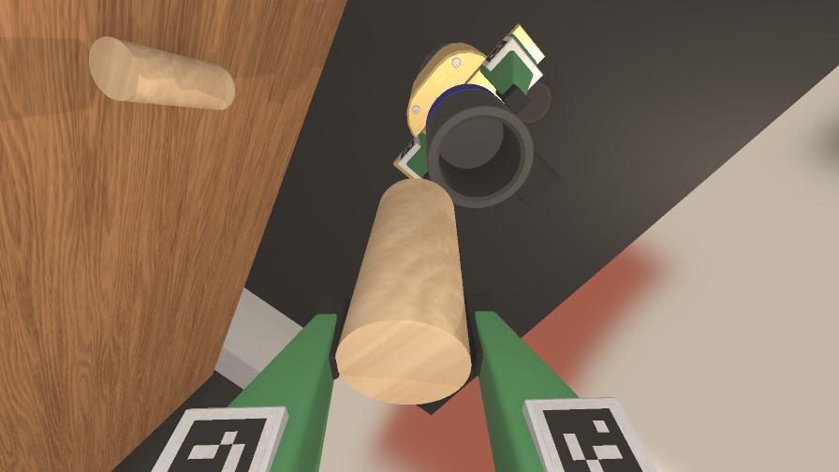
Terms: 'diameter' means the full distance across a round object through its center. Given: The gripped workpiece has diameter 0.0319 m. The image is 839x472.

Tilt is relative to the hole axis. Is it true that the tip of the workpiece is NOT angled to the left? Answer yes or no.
yes

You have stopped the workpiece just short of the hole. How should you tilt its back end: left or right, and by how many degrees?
Right, 2°

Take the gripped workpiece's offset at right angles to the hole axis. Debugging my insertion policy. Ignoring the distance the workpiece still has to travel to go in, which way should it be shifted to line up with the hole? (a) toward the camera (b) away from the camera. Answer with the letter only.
a

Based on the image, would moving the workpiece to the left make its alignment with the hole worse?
Yes

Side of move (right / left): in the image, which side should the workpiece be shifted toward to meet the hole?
Right
